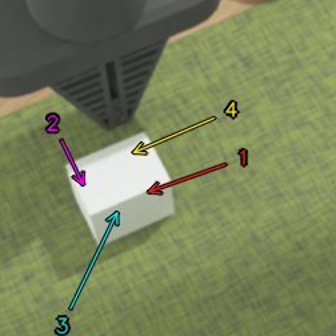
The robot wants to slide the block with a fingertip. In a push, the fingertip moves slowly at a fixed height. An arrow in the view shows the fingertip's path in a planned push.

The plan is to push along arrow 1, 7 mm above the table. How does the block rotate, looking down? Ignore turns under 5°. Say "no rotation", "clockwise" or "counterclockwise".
no rotation

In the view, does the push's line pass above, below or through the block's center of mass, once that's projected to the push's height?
Through it

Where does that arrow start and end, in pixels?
From (225, 164) to (149, 191)
